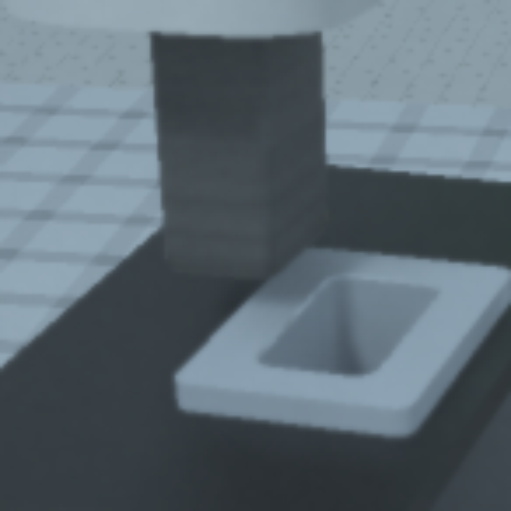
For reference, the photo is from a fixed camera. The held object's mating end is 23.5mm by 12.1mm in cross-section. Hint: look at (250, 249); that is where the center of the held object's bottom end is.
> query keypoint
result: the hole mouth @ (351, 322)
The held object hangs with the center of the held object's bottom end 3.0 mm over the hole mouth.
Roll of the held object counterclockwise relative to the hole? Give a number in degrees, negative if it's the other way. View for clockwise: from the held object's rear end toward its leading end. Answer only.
6
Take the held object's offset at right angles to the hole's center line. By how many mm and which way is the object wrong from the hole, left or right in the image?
10.0 mm left
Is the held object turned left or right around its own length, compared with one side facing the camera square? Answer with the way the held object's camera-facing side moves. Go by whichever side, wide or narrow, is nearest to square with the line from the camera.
left
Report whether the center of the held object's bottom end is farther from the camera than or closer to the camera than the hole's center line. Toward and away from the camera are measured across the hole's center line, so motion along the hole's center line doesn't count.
farther
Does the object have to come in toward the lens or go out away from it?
in
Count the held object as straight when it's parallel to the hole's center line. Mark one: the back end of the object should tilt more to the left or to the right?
left
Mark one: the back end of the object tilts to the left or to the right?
right
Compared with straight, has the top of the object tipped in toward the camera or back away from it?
It has tipped 7 degrees back away from the camera.
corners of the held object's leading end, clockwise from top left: (165, 271), (230, 221), (328, 228), (271, 280)
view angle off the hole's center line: 67°
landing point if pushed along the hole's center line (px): (253, 275)
